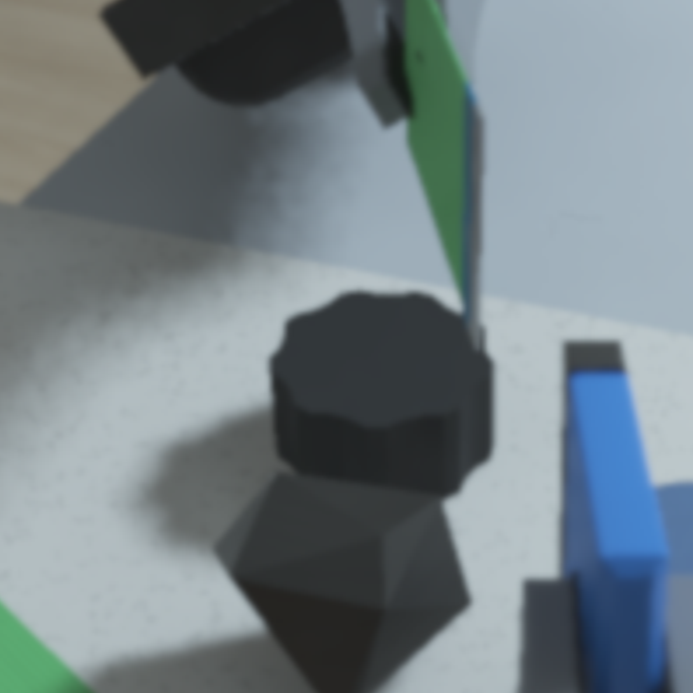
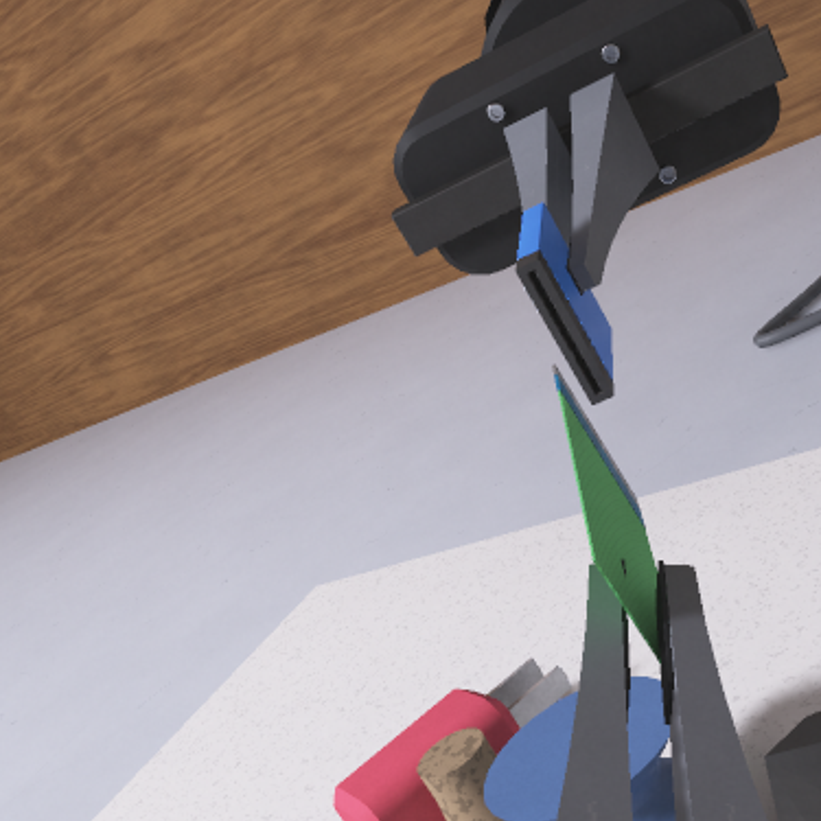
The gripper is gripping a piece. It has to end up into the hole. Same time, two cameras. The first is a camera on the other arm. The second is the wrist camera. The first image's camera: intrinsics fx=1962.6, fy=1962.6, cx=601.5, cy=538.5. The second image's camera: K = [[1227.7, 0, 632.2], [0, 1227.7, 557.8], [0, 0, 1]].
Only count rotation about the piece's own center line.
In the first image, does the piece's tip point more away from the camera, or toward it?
toward
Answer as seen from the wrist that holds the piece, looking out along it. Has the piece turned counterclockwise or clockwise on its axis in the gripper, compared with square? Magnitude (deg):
counterclockwise, 30 degrees
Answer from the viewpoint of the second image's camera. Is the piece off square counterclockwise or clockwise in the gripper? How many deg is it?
counterclockwise, 30 degrees
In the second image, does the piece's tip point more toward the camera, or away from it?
away
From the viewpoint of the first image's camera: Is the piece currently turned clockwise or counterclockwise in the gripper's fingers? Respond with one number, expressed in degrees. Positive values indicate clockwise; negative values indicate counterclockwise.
30
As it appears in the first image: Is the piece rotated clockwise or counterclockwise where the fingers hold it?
clockwise
